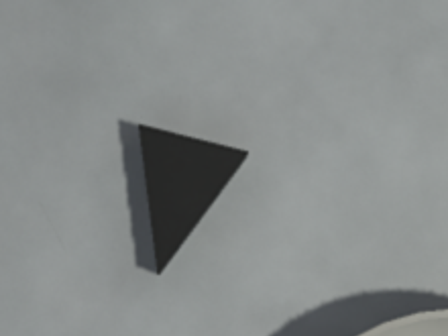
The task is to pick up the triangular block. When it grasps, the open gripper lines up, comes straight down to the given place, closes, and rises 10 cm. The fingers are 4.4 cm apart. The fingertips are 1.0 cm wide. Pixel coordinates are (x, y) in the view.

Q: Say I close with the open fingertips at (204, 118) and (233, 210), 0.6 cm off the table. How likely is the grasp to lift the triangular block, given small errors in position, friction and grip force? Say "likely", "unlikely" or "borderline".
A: borderline
